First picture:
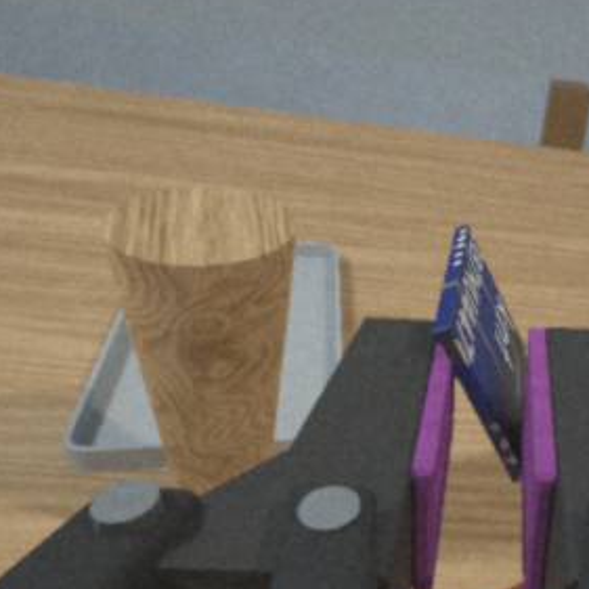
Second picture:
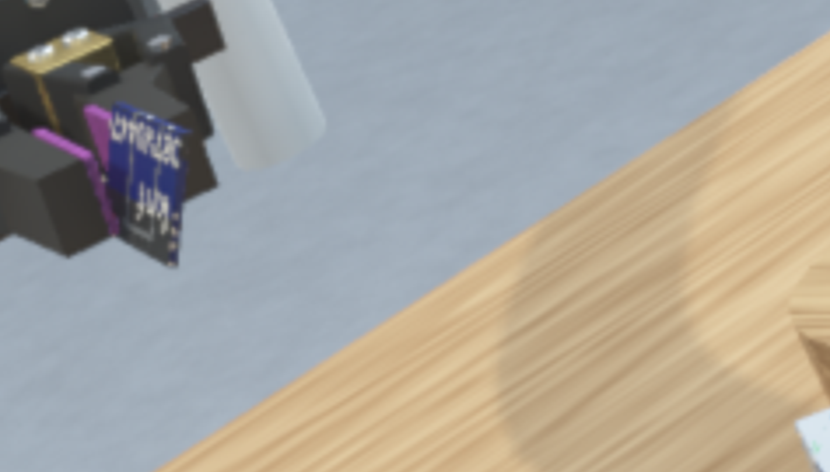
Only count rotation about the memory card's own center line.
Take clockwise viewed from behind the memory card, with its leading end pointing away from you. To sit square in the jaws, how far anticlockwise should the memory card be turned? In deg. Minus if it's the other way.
-26
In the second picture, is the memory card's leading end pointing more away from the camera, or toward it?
toward
